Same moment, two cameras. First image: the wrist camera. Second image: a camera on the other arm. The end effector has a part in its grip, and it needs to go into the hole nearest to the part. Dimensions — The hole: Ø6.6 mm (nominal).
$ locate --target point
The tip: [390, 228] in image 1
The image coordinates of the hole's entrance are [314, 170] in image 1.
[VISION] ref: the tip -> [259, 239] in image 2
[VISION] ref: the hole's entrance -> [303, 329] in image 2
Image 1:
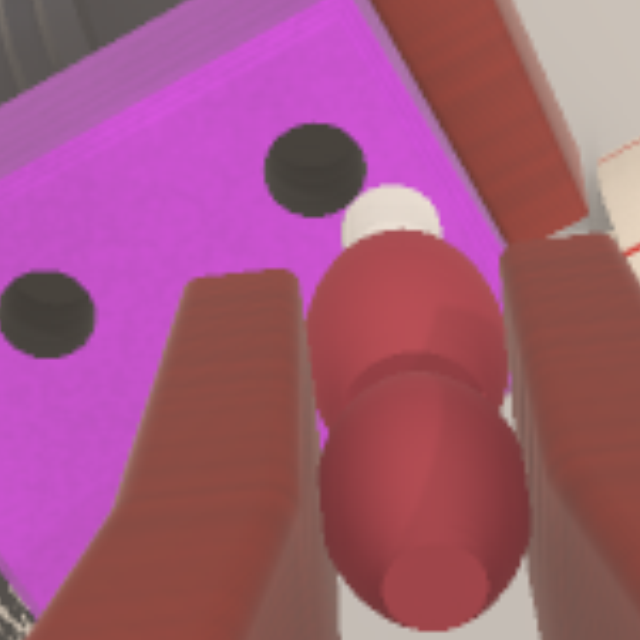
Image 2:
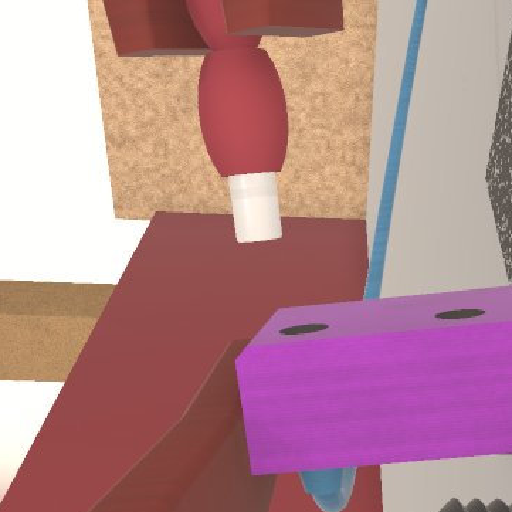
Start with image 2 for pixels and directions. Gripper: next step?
Move the part 4.1 mm to the right and 1.5 mm nearer to the camera. Then guide it straight in.
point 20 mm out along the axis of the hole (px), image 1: [323, 312]
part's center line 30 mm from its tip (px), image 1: [423, 495]
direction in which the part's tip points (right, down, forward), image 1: [0.01, -0.46, 0.89]
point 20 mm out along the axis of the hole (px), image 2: [284, 170]
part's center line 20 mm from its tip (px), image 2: [238, 73]
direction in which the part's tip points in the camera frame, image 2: [0.10, 0.97, 0.23]
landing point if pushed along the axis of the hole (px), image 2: [272, 331]
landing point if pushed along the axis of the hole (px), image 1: [380, 149]

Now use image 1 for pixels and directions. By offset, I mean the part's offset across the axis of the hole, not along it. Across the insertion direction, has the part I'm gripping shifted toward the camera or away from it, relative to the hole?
It has shifted toward the camera.

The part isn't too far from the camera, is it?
No, it isn't.
